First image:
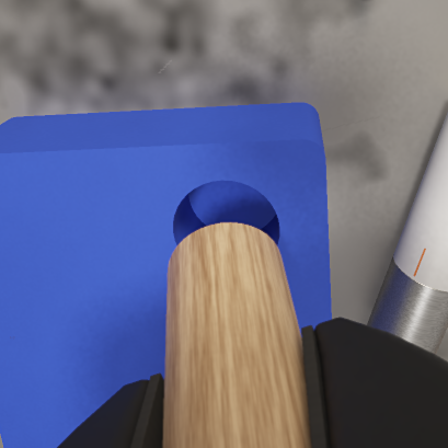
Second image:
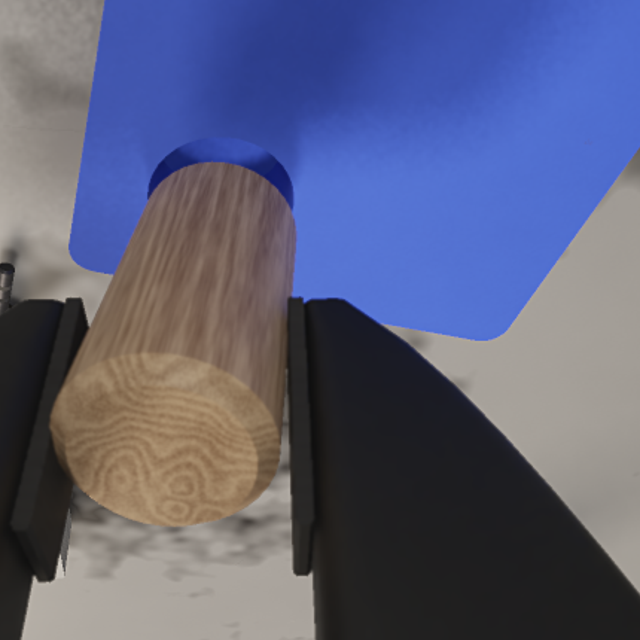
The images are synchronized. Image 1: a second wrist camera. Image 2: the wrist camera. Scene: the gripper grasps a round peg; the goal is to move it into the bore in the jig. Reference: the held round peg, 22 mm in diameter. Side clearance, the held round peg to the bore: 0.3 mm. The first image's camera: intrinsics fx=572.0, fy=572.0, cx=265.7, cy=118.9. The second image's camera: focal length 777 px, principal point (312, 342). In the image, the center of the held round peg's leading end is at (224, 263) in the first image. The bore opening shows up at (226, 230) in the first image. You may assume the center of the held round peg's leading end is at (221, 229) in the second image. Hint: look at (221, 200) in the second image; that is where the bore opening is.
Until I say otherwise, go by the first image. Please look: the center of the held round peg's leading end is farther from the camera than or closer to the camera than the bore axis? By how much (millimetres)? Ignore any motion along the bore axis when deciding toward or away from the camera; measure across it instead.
Farther, 1.8 mm
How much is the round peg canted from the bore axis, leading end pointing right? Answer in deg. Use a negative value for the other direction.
-12
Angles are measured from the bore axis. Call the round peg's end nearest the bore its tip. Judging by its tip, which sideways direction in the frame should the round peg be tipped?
Right
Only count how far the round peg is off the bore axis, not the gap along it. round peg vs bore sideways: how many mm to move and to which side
1.2 mm, left
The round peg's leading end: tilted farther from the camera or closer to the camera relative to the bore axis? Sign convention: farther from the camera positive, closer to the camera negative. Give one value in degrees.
-7
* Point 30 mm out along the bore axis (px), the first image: (205, 319)
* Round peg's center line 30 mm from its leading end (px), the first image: (239, 396)
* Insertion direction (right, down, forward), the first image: [0.04, -0.29, 0.96]
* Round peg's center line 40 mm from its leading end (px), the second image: (176, 405)
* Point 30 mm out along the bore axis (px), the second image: (223, 341)
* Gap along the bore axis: 9.7 mm
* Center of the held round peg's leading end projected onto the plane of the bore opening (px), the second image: (220, 189)
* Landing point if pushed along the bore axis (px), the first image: (229, 238)
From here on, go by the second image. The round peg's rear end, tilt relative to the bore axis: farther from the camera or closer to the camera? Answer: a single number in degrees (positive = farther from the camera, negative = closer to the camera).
-12
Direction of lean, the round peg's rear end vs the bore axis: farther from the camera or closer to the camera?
Closer
